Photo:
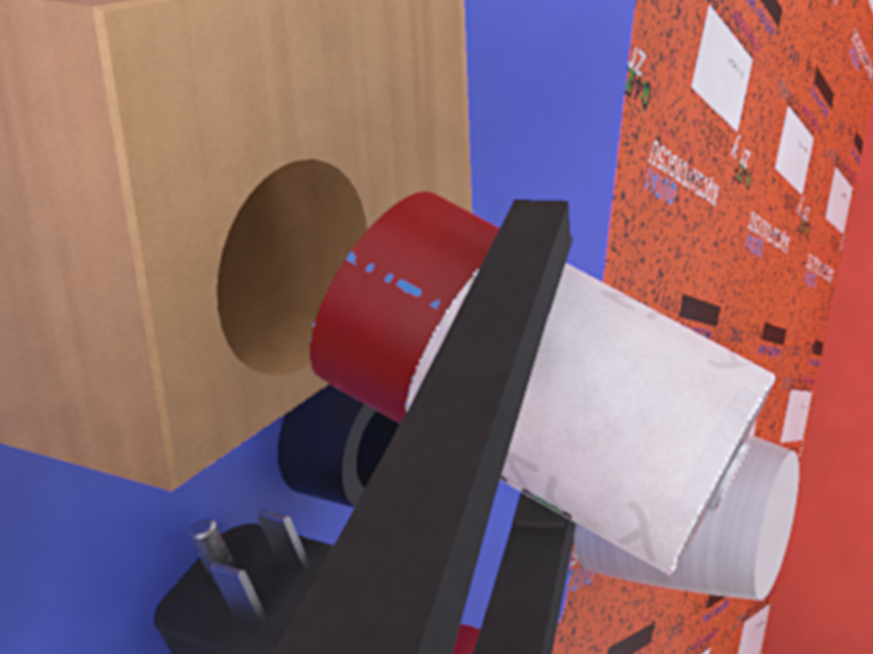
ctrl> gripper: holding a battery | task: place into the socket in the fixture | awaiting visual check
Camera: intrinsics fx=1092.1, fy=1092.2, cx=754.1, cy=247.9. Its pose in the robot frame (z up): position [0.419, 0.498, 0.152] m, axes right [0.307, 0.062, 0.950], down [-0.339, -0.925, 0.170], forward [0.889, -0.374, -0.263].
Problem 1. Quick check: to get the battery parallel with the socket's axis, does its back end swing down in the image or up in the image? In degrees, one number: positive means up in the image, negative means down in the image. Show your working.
Tip at (379, 284)
50 mm back along its center line: (660, 439)
If it were straight, that would be at (679, 346)
The difference has a component of 96.9 px down in the image
At about 6.88 px/mm, that's 96.9 / 6.88 = 14.1 mm
Its back end leans asin(14.1 / 50) = 16° that way, so its tip points up in the image
Answer: +16
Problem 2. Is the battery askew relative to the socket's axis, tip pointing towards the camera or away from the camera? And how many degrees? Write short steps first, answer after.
If it were straight, the battery would be seen about 56° from end-on
It's seen about 68° from end-on
Its back end leans 68 - 56 = 12° away from the camera, so its tip points towards the camera
Answer: 12° towards
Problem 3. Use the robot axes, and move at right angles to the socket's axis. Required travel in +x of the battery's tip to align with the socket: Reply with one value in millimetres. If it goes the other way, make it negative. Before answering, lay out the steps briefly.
Move down in the image ≈ 0.0 mm, along [-0.48, -0.88, 0.00]
Move away from the camera ≈ 0.0 mm, along [0.88, -0.48, 0.00]
x: 0.0 × -0.48 + 0.0 × 0.88 = 0.0 mm
Answer: 0.0
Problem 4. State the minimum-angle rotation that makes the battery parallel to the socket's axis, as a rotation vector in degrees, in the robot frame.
[-20, -1, 0]
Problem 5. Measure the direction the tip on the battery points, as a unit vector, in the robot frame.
[-0.02, 0.33, -0.94]
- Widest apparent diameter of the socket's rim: 221 px
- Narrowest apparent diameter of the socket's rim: 143 px
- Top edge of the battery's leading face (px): (431, 191)
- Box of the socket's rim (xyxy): [216, 159, 367, 375]
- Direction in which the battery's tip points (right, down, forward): [-0.88, -0.46, 0.10]
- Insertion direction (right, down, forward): [-0.95, -0.17, 0.26]
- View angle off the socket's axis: 53°
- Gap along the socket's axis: 14.7 mm
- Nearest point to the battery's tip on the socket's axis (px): (379, 284)
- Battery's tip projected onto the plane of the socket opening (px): (299, 267)
